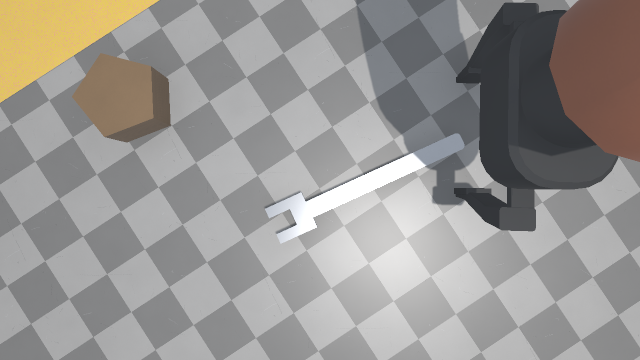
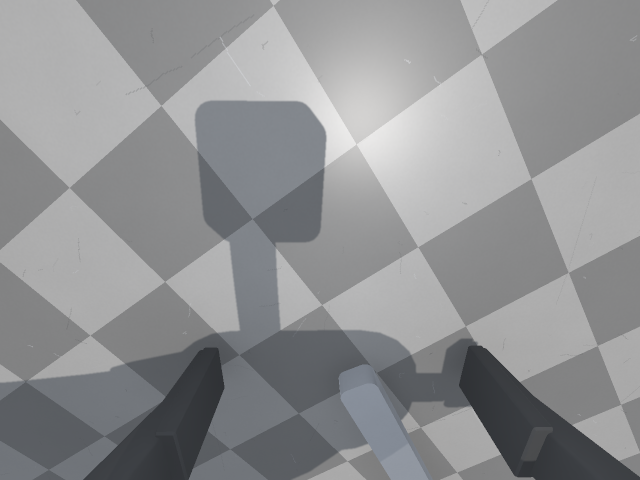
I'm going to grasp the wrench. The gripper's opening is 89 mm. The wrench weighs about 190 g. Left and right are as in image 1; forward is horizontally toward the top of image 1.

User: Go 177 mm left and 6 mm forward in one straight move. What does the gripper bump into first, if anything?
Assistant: The wrench
